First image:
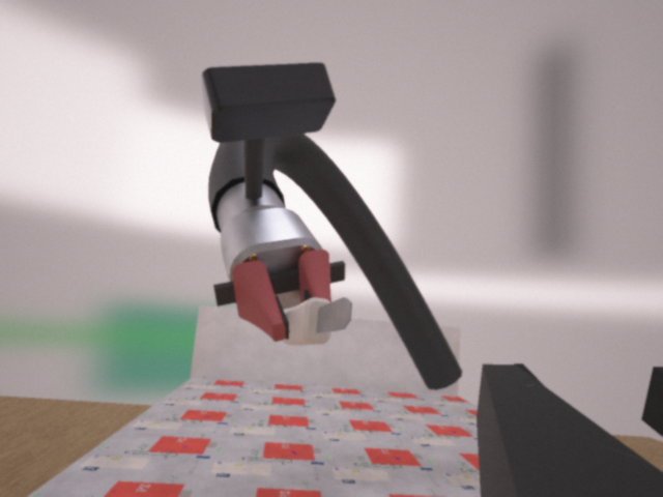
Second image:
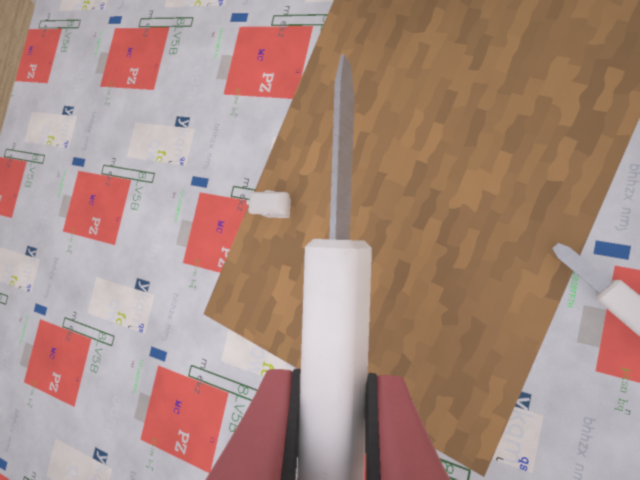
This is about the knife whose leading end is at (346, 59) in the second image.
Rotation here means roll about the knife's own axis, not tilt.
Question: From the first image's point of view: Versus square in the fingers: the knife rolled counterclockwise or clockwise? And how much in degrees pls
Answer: 19° clockwise
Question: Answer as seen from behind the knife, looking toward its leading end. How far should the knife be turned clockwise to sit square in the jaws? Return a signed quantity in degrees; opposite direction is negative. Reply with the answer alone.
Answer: 19
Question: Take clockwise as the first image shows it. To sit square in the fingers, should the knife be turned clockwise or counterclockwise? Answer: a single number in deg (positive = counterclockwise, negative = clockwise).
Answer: 19
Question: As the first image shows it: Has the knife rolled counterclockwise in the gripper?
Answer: No
